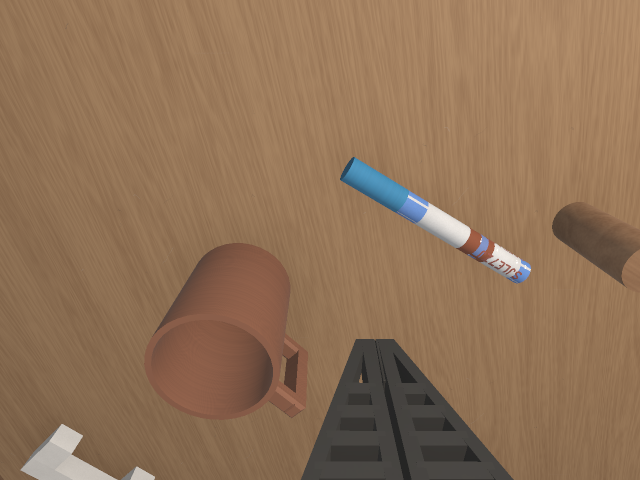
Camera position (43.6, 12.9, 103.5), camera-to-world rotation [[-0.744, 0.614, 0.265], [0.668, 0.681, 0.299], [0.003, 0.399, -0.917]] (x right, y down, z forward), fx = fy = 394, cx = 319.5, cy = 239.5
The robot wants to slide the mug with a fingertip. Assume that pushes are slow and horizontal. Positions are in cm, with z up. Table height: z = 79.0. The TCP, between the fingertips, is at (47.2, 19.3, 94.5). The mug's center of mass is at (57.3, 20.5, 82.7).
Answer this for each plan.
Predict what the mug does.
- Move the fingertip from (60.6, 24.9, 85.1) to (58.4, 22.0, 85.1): It slides along with almost no turn.
